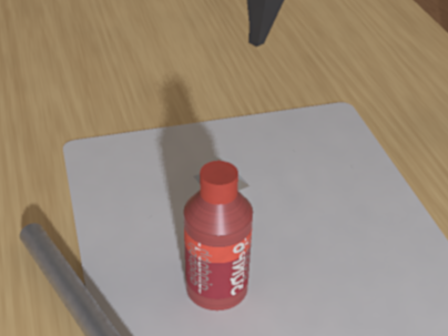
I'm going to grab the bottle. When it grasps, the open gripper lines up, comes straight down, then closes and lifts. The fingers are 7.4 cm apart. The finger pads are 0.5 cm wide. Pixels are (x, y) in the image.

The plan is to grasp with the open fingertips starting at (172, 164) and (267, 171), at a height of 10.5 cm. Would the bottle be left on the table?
Yes
